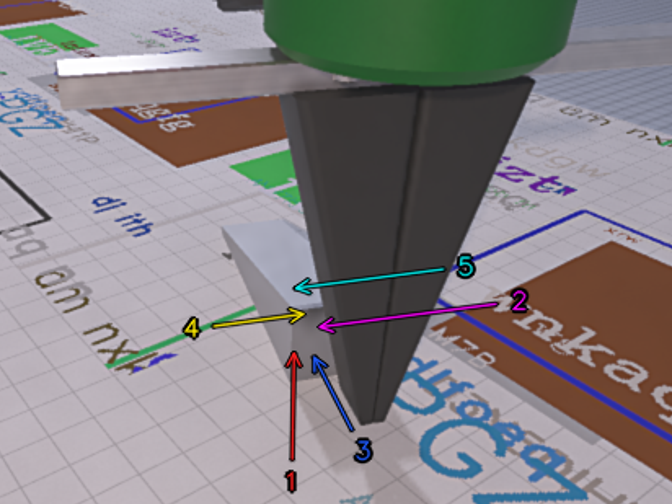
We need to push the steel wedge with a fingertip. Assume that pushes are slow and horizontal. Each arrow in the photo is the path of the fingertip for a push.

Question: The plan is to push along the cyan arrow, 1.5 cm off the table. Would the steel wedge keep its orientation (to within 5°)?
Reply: No
